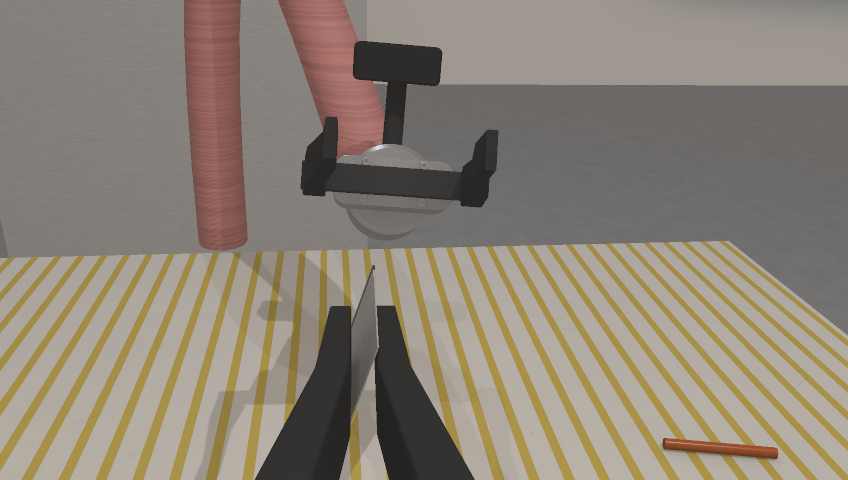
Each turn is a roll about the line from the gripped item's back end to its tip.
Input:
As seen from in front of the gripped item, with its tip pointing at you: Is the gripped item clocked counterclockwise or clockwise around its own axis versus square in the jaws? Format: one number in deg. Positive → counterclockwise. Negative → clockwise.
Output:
19
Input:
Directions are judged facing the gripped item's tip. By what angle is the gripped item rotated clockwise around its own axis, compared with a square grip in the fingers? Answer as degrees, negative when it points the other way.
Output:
-19
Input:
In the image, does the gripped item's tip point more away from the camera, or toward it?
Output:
Away
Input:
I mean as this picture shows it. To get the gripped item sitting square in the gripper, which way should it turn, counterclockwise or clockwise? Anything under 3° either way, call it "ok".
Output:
Counterclockwise
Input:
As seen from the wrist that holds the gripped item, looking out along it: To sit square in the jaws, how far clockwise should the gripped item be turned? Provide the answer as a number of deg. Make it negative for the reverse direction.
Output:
-19
